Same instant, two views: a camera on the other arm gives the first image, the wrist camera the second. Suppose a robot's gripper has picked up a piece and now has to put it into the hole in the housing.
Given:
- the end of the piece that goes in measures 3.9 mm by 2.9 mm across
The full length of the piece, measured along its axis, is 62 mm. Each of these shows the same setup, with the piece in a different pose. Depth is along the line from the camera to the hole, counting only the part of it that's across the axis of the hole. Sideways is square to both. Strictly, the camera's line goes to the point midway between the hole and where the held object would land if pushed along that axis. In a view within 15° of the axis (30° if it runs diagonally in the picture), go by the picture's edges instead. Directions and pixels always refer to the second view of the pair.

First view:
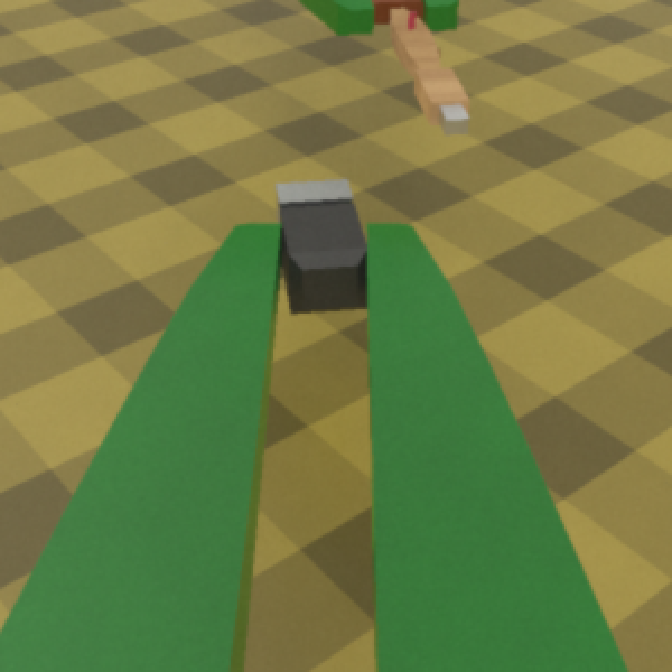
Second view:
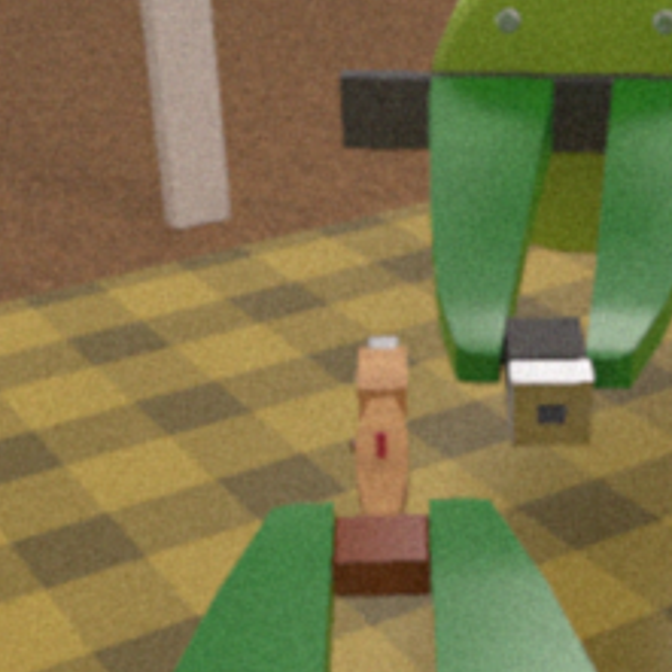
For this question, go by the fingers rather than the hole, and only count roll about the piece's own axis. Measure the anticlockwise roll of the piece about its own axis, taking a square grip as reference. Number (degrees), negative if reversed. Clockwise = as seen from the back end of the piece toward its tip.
0
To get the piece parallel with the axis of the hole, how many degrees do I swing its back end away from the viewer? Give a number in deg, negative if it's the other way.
2
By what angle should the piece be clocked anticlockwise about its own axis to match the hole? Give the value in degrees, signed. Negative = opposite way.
-1
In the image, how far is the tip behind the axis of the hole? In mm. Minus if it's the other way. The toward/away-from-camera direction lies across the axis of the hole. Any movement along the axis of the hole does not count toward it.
-14
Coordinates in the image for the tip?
(383, 346)
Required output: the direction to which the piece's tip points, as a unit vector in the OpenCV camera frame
[0.00, -0.49, 0.87]

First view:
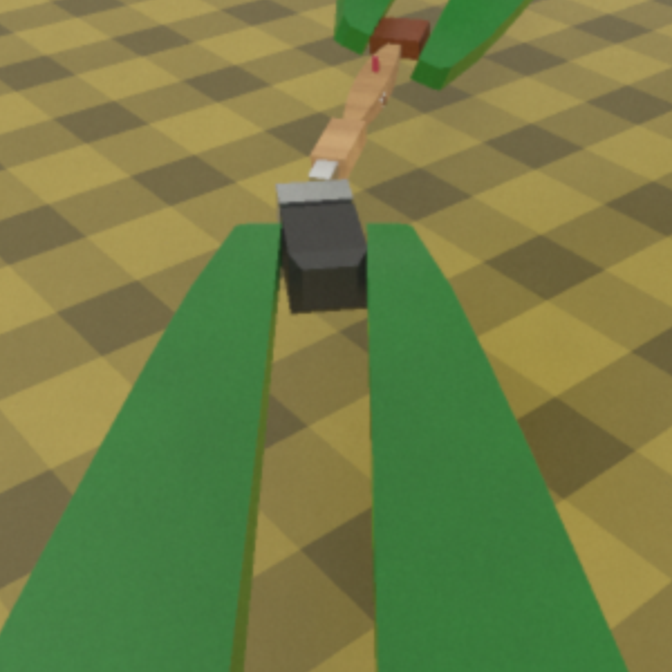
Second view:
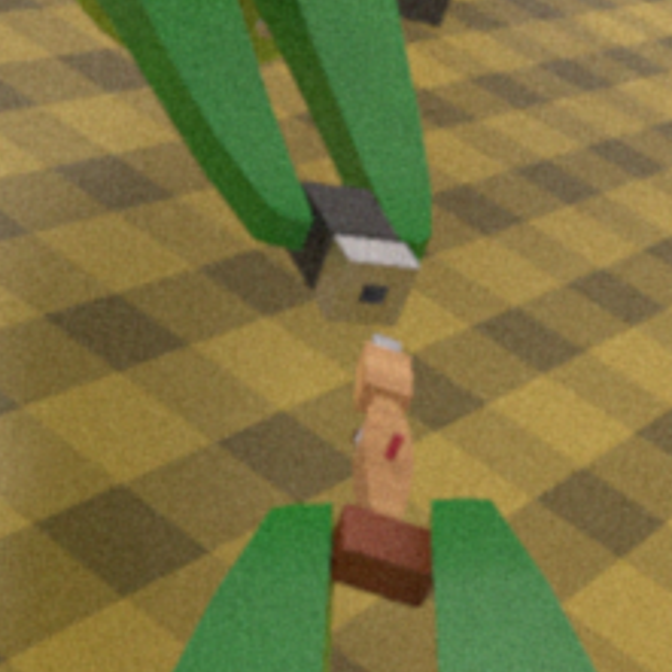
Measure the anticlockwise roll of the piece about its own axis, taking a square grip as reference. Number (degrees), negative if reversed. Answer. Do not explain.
-23
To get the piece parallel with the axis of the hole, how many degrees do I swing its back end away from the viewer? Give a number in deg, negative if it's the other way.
23
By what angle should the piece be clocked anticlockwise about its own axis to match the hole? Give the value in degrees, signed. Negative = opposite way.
3
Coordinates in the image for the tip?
(383, 346)
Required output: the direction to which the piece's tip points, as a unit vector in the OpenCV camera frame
[0.00, -0.49, 0.87]
